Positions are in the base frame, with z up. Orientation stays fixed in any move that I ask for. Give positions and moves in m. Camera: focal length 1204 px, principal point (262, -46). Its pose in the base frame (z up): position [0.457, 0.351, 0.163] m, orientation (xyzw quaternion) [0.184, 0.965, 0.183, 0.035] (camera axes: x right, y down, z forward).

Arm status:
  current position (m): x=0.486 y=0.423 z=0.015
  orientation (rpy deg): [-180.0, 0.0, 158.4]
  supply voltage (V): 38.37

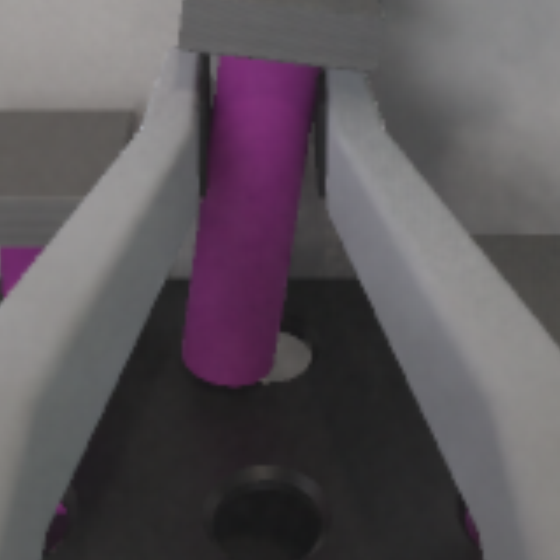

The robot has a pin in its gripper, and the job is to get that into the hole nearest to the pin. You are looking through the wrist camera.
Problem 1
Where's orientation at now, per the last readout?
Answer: [-180.0, 0.0, 158.4]

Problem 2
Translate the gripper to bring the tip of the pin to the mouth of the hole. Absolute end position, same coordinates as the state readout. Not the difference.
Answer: x=0.482 y=0.428 z=0.009
